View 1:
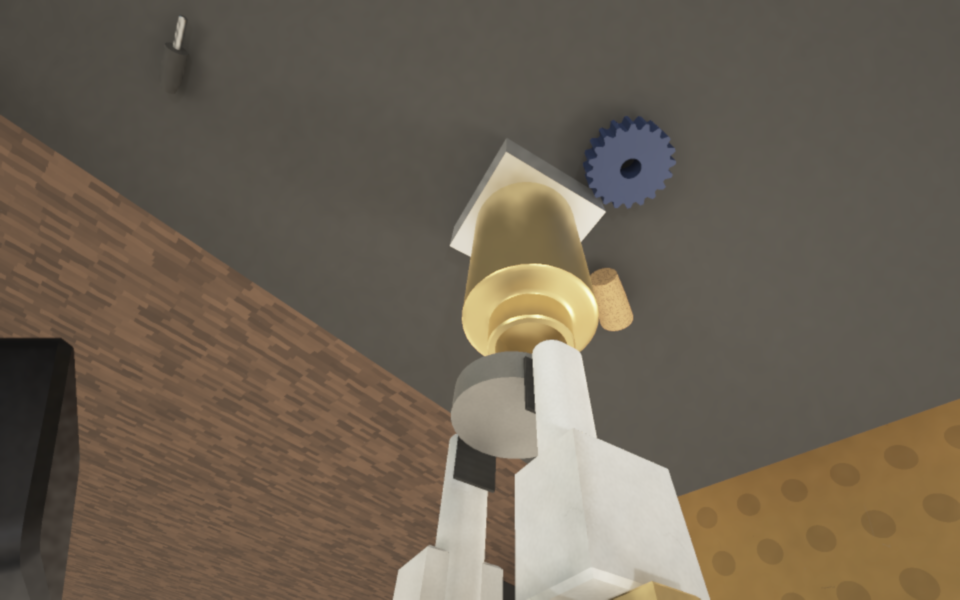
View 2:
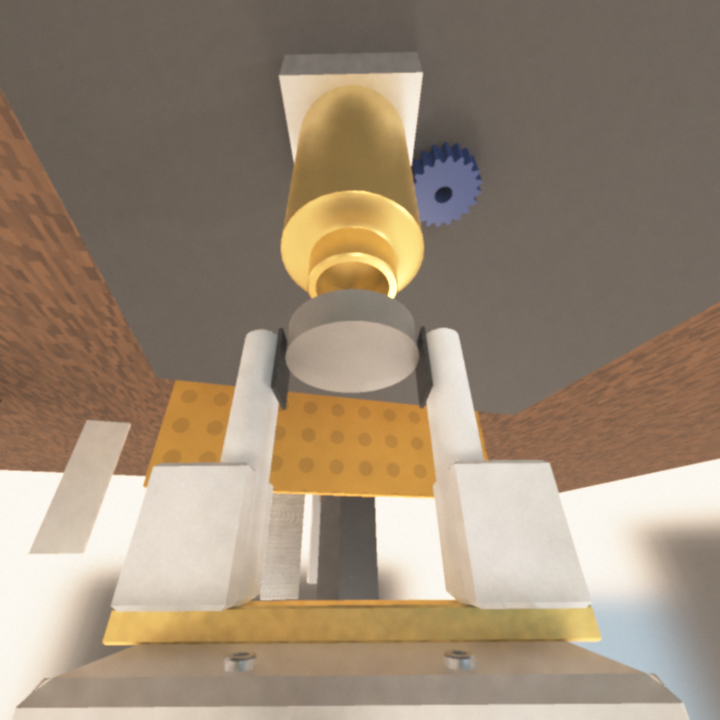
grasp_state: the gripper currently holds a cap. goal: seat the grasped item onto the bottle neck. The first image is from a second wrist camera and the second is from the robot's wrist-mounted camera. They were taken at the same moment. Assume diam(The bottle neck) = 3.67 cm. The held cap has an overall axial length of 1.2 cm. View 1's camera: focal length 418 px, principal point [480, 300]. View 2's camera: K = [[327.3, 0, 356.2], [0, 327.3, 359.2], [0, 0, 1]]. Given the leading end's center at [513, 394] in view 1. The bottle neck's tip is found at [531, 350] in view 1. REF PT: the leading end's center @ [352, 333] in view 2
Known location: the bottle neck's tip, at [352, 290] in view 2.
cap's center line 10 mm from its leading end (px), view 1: [513, 417]
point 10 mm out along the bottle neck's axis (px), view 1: [531, 367]
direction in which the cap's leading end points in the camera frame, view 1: [0.07, -0.58, 0.81]
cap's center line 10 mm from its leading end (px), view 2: [352, 358]
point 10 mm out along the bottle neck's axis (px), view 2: [352, 309]
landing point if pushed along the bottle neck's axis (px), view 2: [352, 274]
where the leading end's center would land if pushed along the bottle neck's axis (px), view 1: [513, 341]

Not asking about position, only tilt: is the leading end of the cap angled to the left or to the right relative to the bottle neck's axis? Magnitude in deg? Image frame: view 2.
left, 0.9°

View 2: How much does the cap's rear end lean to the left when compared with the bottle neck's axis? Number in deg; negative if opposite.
-0.9

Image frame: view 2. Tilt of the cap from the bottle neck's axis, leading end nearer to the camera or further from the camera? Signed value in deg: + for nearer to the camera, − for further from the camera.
-1.3

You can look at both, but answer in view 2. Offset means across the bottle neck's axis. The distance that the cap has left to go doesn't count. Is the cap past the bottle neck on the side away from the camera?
No

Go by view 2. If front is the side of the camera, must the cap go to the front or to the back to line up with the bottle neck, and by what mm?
To the back, 8.8 mm.

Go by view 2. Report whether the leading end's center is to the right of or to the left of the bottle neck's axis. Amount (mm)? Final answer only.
left, 0.2 mm
